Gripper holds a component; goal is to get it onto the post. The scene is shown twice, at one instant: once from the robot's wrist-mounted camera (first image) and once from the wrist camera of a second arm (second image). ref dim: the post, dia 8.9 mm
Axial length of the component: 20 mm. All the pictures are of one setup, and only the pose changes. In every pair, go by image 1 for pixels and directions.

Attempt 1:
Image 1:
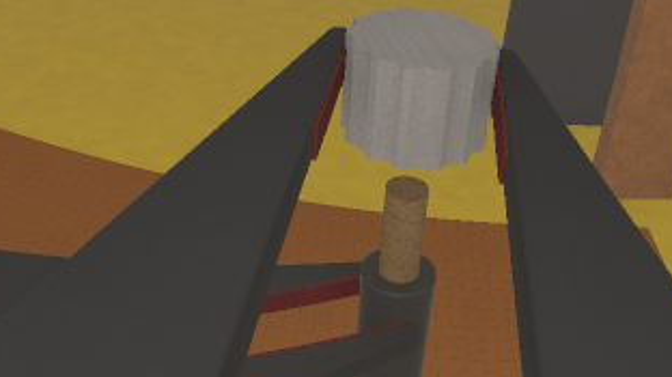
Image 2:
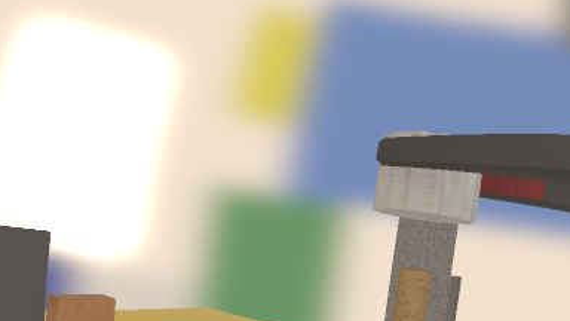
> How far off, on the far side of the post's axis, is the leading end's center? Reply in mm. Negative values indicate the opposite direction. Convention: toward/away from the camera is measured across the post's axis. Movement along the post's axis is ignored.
-0.1
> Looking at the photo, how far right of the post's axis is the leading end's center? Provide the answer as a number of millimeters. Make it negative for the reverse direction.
0.0
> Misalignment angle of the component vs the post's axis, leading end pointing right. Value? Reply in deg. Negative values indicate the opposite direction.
0.5

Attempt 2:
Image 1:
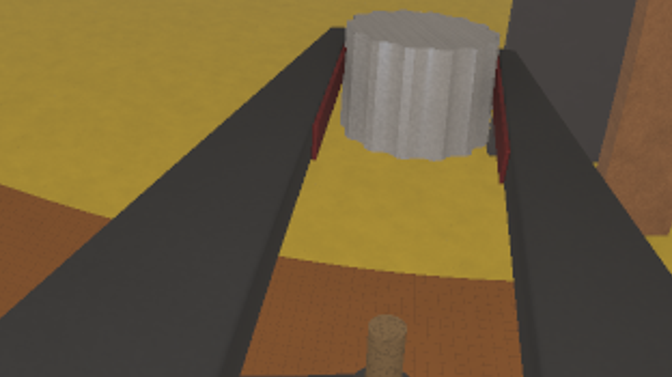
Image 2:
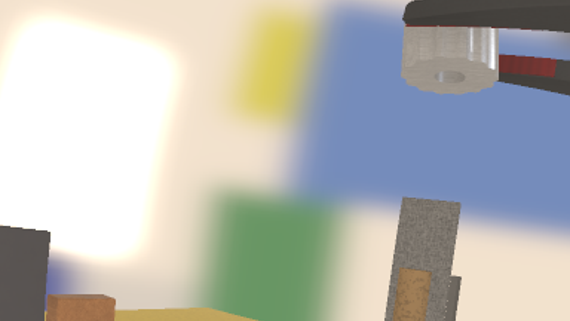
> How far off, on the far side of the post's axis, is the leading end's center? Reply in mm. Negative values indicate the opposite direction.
-0.9
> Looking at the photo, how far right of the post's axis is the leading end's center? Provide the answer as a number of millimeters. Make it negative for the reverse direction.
1.4
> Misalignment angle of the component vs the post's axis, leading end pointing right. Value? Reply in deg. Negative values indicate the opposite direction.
1.2

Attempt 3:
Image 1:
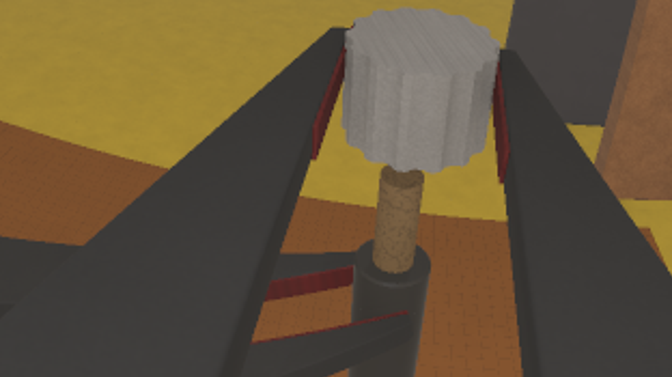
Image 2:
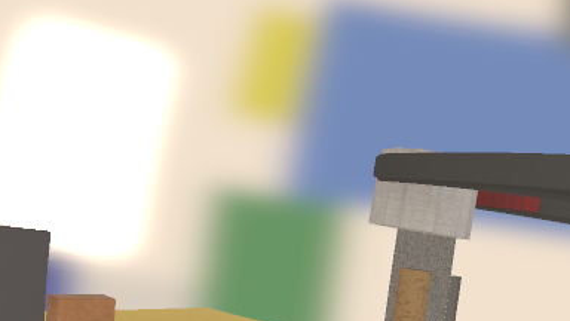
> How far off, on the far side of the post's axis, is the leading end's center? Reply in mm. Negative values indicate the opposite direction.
1.2
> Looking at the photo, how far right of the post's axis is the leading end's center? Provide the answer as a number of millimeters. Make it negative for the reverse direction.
1.3
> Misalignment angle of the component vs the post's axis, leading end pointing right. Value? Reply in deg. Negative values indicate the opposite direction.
1.4

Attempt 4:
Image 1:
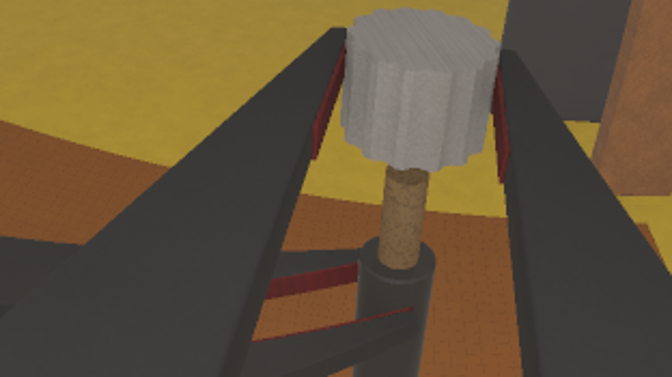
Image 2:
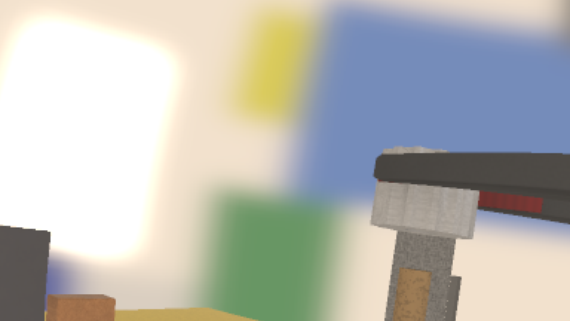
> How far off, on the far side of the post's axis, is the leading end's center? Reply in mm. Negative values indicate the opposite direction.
0.0
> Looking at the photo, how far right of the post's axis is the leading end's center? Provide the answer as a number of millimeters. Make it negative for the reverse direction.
0.0
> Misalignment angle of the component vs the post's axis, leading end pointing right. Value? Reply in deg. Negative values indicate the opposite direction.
0.0

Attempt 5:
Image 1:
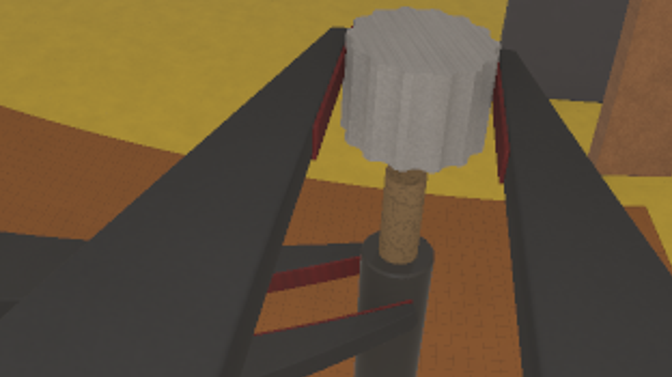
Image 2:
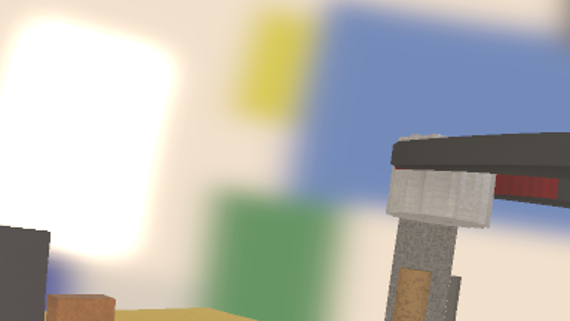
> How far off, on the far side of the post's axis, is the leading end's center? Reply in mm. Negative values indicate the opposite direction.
-4.0
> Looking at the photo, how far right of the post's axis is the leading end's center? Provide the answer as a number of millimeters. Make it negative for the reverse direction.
0.4
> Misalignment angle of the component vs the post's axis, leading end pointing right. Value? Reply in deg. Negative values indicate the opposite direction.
0.3

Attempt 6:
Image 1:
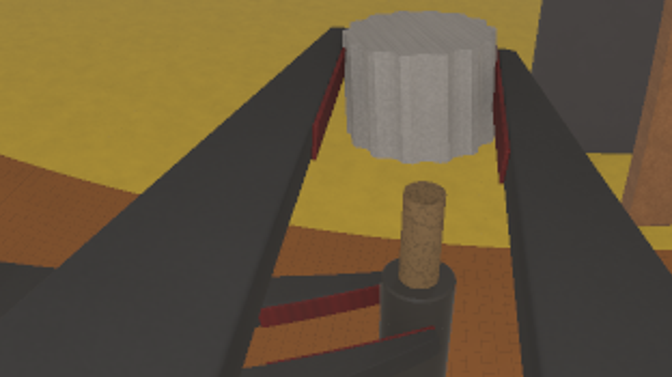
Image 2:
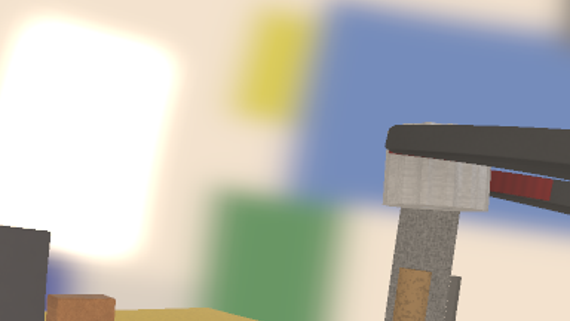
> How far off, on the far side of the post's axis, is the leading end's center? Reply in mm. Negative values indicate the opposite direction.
-3.6
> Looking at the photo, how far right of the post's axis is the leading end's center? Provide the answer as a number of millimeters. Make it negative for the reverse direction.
-1.6
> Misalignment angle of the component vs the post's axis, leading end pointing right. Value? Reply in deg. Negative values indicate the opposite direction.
5.0
